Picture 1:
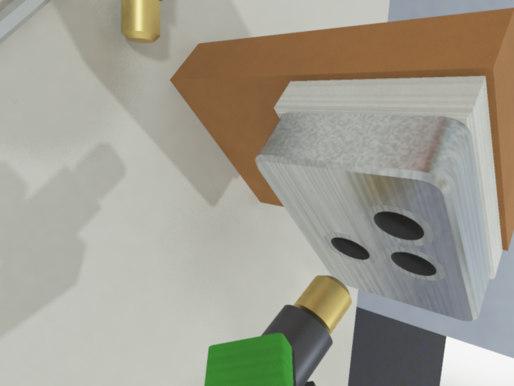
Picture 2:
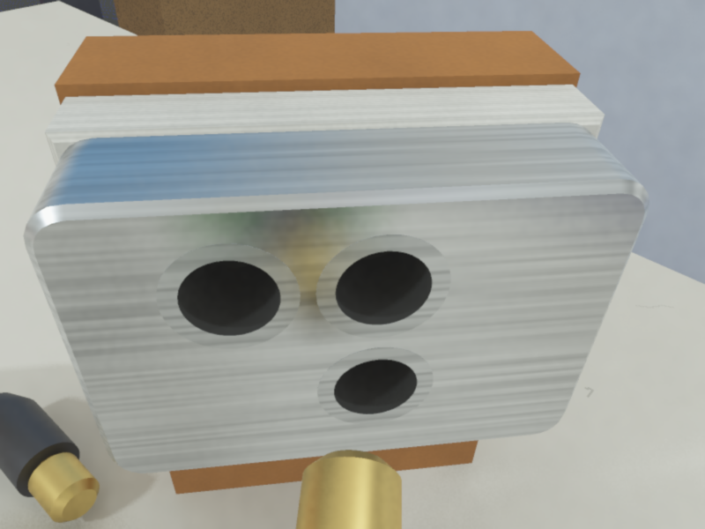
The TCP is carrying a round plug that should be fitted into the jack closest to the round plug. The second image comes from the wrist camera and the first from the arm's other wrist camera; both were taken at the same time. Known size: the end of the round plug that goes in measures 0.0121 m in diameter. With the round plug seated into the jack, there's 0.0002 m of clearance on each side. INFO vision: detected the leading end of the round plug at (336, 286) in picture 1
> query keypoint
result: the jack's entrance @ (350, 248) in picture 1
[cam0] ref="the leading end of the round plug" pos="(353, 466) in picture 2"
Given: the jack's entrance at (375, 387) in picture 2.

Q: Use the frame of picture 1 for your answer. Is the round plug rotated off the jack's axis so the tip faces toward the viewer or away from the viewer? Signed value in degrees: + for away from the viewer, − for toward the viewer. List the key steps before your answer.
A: If it were straight, the round plug would be seen about 73° from end-on
It's seen about 66° from end-on
Its tail end leans 73 - 66 = 7° toward the viewer, so its tip points away from the viewer
Answer: 7
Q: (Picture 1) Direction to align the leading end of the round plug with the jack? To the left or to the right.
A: Left
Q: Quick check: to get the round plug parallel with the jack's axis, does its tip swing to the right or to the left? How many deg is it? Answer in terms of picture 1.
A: Left, 11°
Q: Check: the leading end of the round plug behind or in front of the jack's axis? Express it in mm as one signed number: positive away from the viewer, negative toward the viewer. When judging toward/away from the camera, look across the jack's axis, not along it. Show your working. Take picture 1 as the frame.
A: Picture 1: tip at (336, 286), jack at (350, 248)
Picture 2: tip at (353, 466), jack at (375, 387)
Let g be the gap along the axis, d the offset away from picture 1's camera, and s the offset to the right in picture 1
s ≈ 0.7 mm
In picture 1 it looks 11.0 mm out along the axis: 0.92 g + 0.38 d = 11.0
In picture 2 it looks -4.7 mm across the axis (right is positive): 0.79 d + 0.61 s = -4.7
Solving: g = 14.6 mm, d = -6.5 mm
Answer: -6.5
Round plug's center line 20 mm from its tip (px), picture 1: (294, 343)
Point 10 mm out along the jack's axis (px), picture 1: (337, 277)
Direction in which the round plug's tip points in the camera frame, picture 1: [0.62, -0.64, 0.45]
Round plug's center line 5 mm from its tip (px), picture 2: (350, 506)
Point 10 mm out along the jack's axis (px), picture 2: (387, 446)
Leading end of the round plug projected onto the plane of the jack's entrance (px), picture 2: (339, 374)
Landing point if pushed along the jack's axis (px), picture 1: (355, 241)
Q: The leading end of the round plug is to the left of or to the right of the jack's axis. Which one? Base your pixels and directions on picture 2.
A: Left
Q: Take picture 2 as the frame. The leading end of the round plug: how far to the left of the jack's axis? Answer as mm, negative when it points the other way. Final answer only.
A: 4.9
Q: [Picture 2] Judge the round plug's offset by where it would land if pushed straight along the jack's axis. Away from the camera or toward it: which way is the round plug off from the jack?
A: toward
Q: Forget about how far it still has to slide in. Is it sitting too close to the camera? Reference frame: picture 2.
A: Yes
